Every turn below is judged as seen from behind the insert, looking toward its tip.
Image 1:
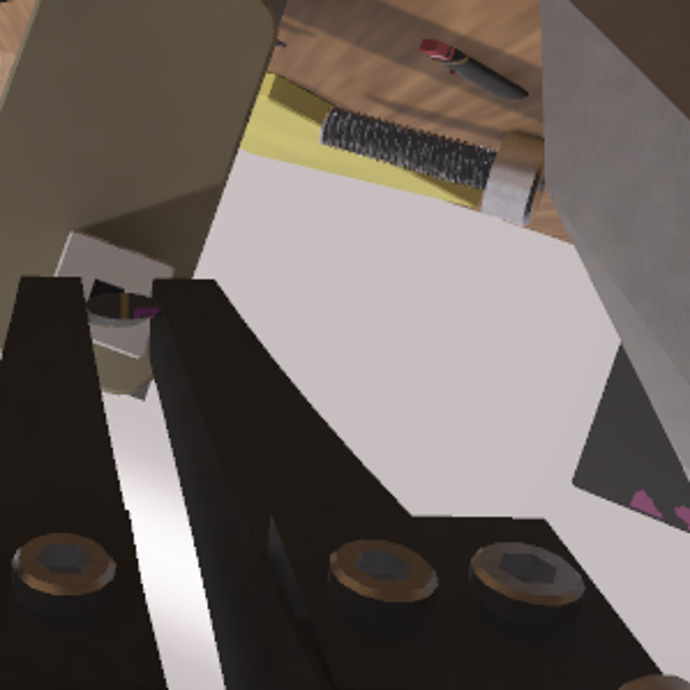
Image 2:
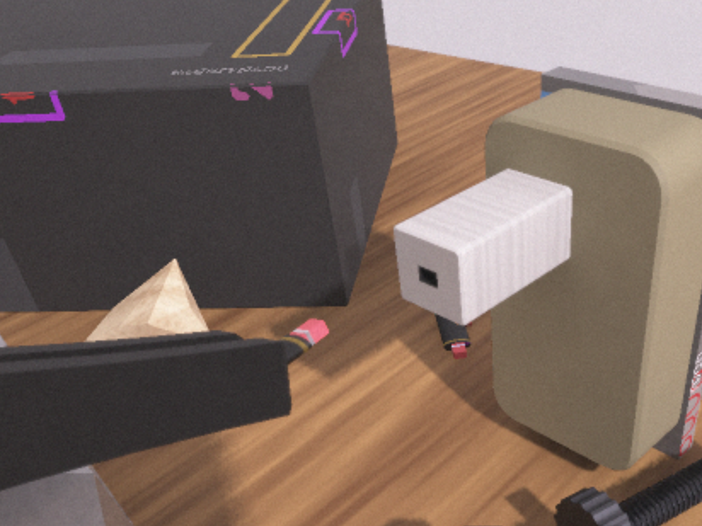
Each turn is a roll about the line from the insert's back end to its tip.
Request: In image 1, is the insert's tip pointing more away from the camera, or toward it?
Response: away
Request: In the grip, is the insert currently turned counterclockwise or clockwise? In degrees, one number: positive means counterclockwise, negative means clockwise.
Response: -1
